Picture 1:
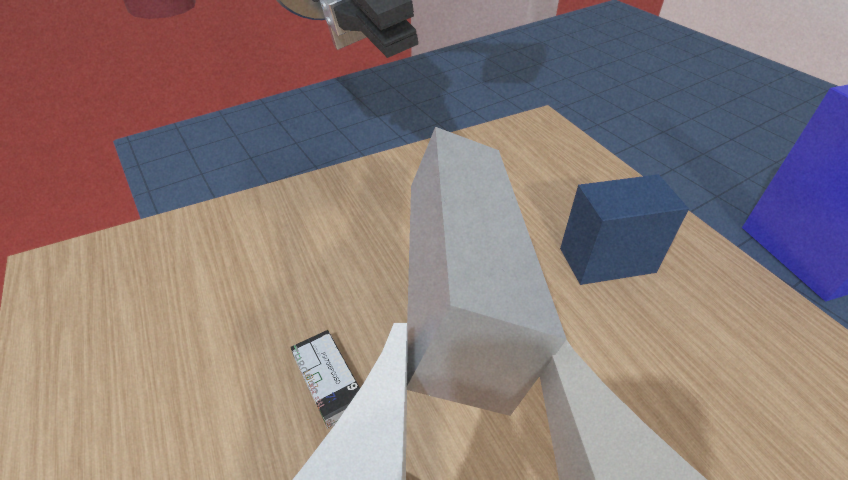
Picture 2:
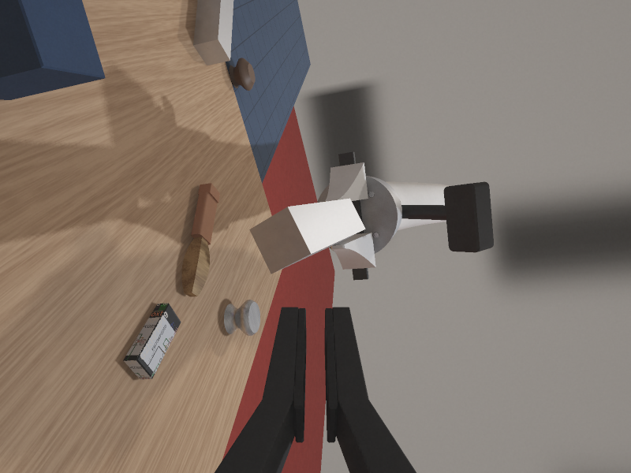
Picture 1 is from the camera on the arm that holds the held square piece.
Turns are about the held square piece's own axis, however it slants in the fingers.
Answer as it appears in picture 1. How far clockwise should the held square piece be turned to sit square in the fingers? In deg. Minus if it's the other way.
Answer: -21
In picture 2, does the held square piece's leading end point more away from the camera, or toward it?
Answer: toward
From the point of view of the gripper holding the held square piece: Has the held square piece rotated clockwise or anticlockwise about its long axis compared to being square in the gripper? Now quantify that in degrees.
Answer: 21 deg clockwise
